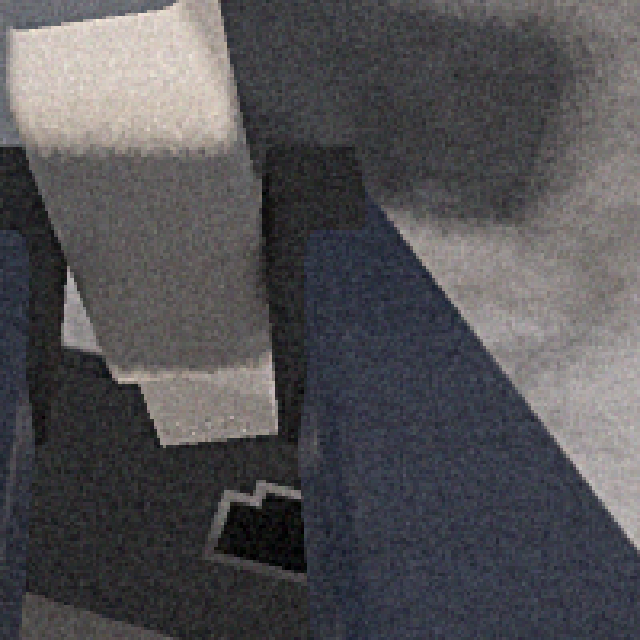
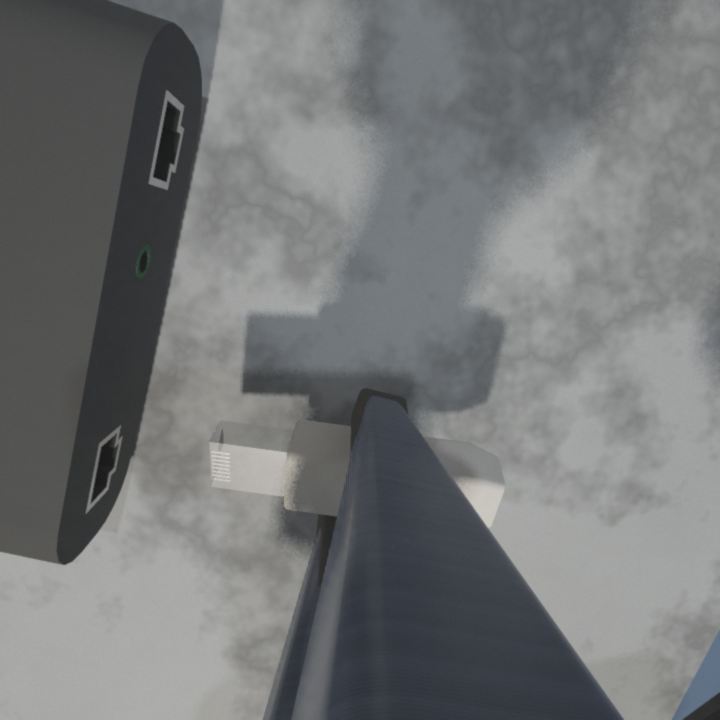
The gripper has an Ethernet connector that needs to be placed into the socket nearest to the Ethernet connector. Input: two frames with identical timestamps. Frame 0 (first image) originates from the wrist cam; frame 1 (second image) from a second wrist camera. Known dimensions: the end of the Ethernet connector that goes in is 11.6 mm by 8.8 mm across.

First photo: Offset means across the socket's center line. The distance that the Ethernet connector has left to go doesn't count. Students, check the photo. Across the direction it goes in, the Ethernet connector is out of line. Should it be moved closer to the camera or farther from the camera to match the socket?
Closer
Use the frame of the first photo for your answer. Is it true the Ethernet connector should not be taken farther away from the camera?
Yes
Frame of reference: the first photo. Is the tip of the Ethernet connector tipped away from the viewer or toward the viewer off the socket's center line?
Away
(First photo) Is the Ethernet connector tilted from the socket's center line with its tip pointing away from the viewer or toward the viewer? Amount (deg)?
3 degrees away
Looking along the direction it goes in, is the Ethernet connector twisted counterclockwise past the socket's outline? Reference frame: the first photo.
Yes.
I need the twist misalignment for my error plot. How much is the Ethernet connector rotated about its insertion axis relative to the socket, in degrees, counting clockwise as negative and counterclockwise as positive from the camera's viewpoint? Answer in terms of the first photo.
19°
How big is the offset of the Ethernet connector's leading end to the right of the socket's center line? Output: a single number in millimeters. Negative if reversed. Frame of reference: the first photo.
-7
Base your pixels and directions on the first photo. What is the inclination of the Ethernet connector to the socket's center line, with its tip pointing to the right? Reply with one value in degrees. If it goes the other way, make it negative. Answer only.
+10
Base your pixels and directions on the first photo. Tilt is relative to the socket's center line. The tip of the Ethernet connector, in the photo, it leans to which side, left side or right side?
right
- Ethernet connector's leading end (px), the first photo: (219, 413)
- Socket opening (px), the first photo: (275, 538)
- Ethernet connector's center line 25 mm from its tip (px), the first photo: (174, 260)
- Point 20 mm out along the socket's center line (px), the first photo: (286, 443)
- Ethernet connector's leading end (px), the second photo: (215, 453)
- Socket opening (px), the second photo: (103, 467)
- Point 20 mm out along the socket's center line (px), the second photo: (206, 491)
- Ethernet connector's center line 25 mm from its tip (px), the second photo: (340, 470)
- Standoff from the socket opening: 20 mm
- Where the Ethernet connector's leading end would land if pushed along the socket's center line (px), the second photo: (114, 429)
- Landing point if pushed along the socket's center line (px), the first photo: (216, 509)
